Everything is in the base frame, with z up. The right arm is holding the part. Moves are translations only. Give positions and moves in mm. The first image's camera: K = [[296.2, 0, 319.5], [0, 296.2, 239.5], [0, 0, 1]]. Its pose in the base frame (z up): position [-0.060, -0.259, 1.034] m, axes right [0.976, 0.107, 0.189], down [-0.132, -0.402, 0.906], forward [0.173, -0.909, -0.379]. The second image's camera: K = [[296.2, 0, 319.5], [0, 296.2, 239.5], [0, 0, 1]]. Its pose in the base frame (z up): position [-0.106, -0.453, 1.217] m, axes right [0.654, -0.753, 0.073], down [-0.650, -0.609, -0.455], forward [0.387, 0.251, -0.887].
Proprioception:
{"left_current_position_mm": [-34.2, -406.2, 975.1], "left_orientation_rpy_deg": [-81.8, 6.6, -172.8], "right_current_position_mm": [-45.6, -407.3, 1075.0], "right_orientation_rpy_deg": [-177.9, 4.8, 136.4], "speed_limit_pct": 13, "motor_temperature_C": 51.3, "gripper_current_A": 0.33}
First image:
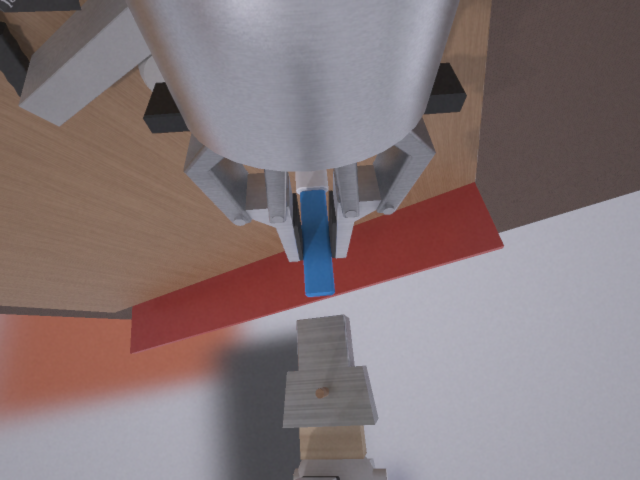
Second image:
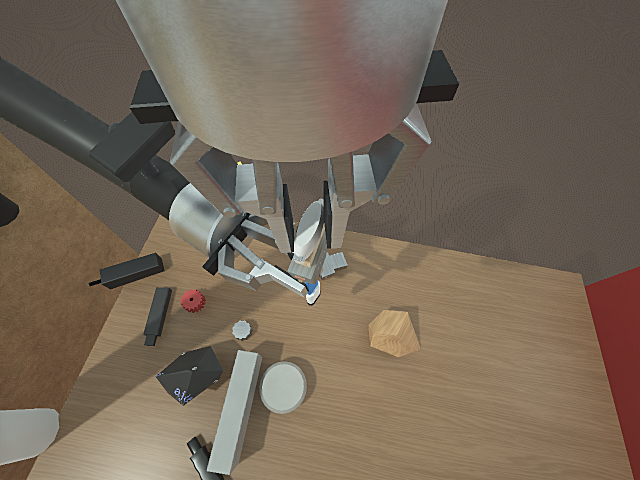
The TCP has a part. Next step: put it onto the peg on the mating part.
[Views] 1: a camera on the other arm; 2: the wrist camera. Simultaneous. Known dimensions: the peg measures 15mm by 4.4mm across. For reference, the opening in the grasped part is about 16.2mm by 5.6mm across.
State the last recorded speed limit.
13%
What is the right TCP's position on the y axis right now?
-407.3 mm
